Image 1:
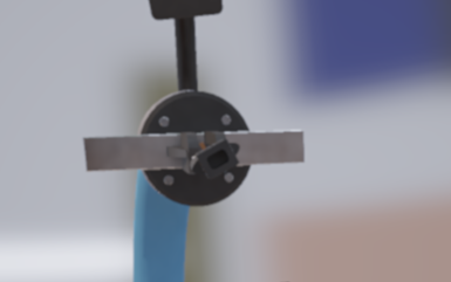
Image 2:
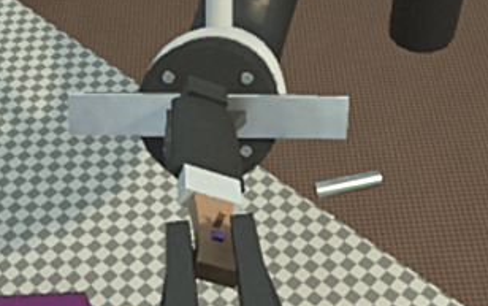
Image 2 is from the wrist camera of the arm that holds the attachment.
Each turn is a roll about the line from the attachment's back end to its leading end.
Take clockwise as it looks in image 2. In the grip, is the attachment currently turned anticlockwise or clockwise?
clockwise
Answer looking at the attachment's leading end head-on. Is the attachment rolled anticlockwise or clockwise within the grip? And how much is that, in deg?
anticlockwise, 26°
